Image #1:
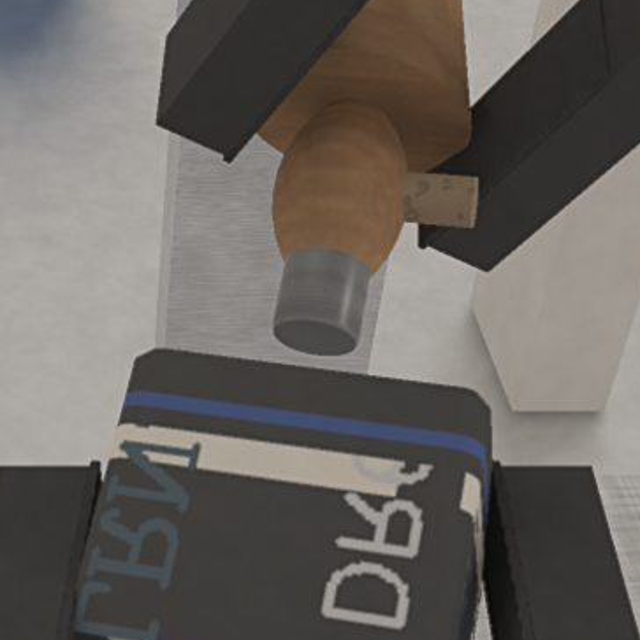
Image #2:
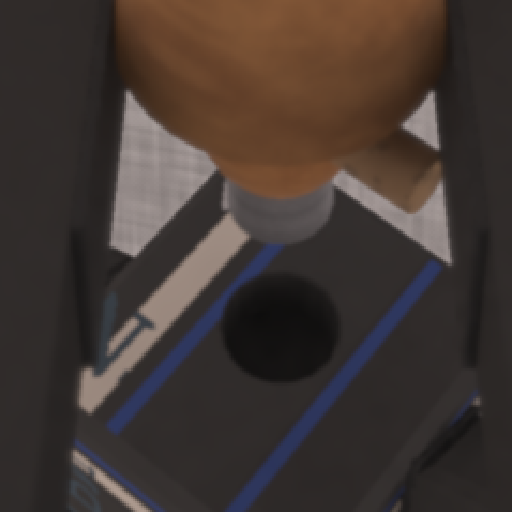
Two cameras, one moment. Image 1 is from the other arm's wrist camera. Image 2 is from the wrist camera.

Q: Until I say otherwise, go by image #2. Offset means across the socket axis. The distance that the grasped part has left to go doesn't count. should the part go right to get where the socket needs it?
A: yes

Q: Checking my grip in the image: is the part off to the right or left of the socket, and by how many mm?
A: Left, 1 mm
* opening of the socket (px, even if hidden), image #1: x=325, y=436
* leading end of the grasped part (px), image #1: x=314, y=338
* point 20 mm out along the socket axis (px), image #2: x=287, y=214
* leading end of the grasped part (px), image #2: x=280, y=199
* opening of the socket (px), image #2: x=280, y=326
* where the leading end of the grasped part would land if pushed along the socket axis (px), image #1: x=291, y=447
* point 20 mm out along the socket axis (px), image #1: x=363, y=250
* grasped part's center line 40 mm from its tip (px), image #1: x=375, y=10
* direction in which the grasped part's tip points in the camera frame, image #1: [-0.17, 0.92, -0.35]

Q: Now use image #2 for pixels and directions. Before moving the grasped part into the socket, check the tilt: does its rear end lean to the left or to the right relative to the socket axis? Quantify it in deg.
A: left, 1.4 degrees

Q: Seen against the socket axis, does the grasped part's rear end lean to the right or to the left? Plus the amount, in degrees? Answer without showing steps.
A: left, 1.4 degrees
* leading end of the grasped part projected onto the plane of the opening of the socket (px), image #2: x=276, y=265

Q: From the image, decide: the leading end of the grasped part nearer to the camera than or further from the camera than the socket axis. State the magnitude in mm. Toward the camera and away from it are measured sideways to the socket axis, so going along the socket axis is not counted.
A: further, 6 mm

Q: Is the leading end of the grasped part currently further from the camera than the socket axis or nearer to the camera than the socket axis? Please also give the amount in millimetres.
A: further, 6 mm
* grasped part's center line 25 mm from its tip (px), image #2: x=280, y=27
